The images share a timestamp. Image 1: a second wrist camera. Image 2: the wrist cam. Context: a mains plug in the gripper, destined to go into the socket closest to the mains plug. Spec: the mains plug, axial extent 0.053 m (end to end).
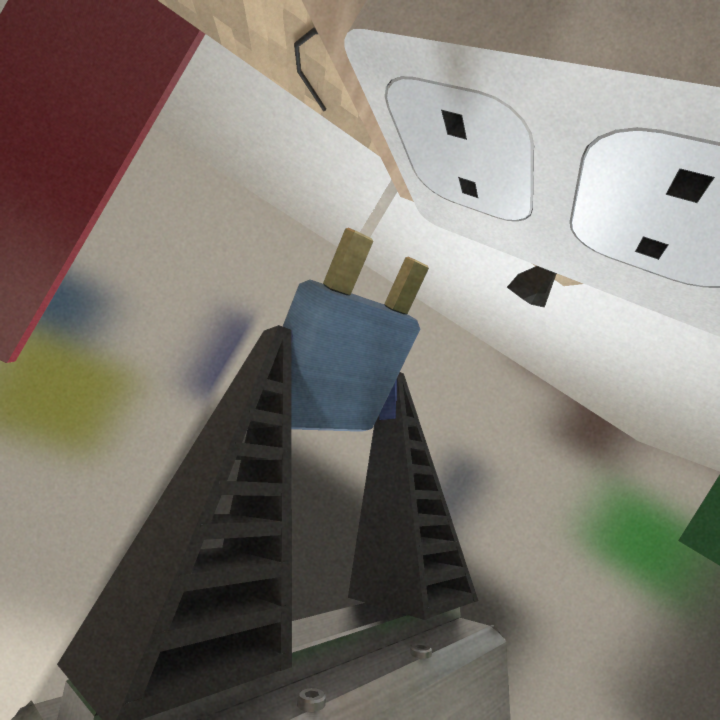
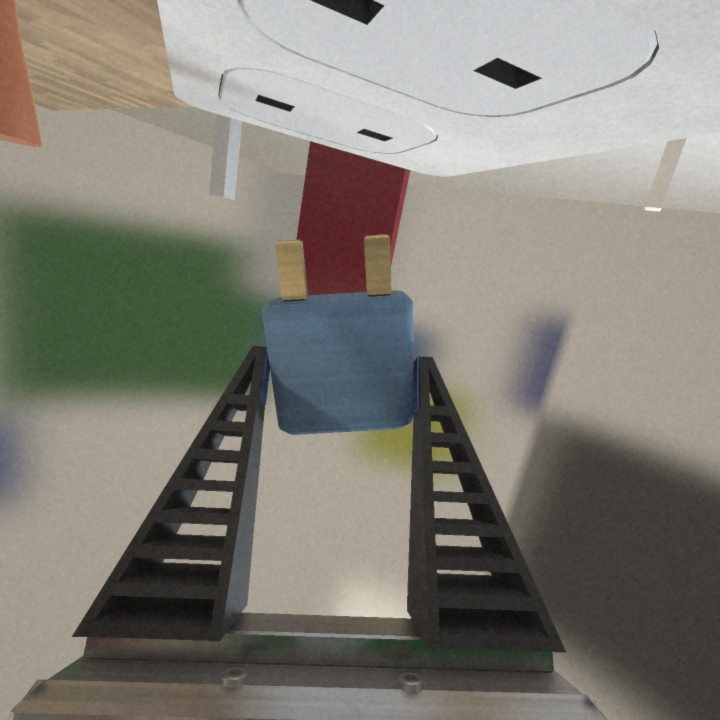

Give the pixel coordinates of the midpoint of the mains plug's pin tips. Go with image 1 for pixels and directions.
(391, 247)
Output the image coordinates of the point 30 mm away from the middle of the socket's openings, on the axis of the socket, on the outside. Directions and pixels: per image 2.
(306, 264)
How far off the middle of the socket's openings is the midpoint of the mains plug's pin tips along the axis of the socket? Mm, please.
22.9 mm
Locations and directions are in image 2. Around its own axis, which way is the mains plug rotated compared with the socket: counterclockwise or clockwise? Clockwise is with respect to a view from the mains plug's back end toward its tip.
Counterclockwise
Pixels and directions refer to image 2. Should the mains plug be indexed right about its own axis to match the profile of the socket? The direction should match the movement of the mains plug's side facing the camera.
Yes
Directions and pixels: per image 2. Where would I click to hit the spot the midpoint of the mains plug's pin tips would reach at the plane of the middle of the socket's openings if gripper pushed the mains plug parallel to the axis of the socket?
(348, 137)
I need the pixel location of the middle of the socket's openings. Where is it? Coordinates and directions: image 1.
(462, 159)
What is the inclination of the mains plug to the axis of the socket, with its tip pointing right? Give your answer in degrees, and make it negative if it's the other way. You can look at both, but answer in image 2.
-14
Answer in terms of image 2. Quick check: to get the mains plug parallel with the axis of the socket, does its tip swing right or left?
Right
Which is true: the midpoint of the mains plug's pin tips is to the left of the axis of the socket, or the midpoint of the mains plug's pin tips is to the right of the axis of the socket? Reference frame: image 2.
Right
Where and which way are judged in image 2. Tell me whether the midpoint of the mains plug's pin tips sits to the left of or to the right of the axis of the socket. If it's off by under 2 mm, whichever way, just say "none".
Right
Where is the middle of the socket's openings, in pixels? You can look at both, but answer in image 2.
(327, 120)
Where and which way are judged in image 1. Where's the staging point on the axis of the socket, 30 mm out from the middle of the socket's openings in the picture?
(394, 272)
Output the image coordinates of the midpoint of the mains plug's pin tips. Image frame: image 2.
(332, 237)
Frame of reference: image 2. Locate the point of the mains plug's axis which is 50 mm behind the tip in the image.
(346, 415)
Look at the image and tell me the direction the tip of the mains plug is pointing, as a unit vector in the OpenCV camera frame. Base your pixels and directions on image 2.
[-0.06, -0.94, -0.35]
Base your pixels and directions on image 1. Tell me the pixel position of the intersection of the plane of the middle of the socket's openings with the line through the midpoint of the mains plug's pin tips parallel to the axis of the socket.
(437, 170)
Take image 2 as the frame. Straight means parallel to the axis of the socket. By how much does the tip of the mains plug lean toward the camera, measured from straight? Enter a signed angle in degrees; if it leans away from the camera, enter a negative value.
4°
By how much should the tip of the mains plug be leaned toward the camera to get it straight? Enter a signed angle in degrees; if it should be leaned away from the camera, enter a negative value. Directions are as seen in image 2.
-4°
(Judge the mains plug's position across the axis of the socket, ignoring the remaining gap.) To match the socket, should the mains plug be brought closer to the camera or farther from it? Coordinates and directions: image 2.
Closer
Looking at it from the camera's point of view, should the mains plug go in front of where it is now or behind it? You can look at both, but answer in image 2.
front
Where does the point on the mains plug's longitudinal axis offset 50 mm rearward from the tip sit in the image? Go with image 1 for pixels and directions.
(318, 412)
